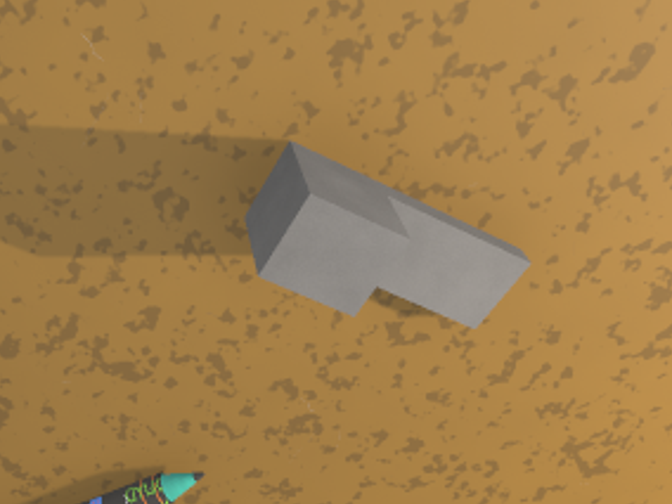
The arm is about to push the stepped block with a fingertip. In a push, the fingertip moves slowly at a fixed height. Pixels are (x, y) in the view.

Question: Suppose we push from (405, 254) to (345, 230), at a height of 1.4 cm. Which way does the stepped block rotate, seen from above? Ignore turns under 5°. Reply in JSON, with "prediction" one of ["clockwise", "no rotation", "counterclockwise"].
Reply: {"prediction": "no rotation"}
